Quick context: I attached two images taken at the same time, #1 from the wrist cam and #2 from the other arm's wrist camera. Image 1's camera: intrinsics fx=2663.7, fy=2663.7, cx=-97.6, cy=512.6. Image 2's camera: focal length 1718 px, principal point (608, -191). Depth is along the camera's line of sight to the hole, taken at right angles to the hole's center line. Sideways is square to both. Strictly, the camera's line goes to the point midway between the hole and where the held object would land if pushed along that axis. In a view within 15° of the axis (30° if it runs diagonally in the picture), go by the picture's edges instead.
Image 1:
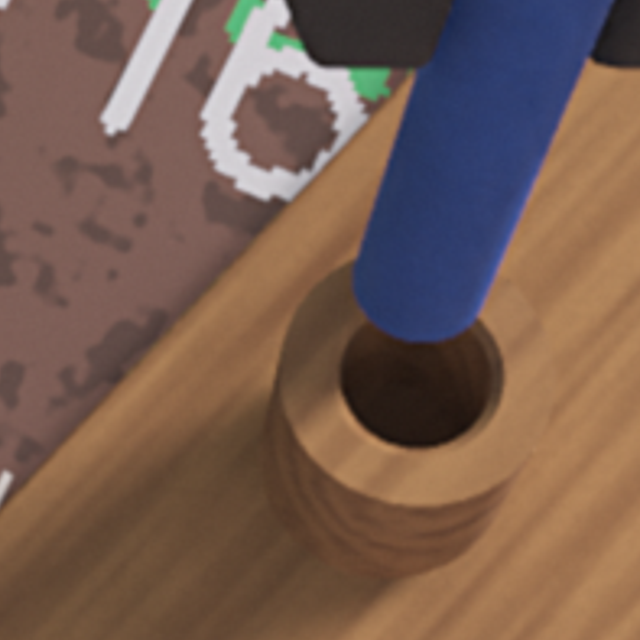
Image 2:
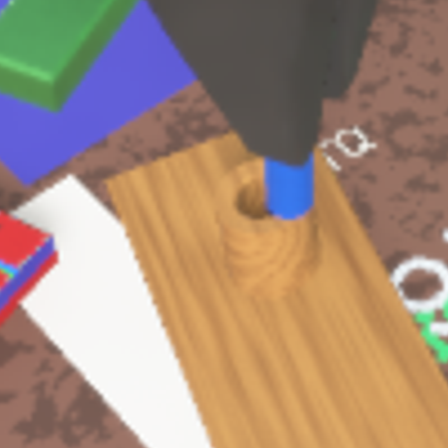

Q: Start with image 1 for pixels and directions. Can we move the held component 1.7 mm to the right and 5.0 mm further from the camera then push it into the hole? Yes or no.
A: No. That move goes the wrong way. Swing the held component's upper end 8.5° nearer to the camera, pivoting on its tip. Move the held component 1.7 mm to the right and 5.0 mm nearer to the camera. Then push it straight in.
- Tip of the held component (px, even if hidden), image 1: (417, 287)
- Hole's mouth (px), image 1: (416, 374)
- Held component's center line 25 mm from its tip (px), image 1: (503, 55)
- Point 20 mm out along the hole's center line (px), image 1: (463, 251)
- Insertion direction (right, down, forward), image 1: [0.06, 0.27, 0.96]
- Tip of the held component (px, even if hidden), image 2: (290, 200)
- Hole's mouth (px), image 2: (263, 194)
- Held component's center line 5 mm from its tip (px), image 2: (289, 183)
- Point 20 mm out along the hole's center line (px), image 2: (249, 114)
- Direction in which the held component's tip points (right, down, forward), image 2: [-0.12, 0.72, 0.68]
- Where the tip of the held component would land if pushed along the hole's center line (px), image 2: (290, 203)
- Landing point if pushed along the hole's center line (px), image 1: (415, 291)
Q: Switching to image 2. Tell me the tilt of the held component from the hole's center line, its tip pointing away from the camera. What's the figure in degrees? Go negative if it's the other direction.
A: 7.3
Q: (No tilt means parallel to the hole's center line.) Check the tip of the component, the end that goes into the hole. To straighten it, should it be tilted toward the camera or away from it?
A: Toward the camera
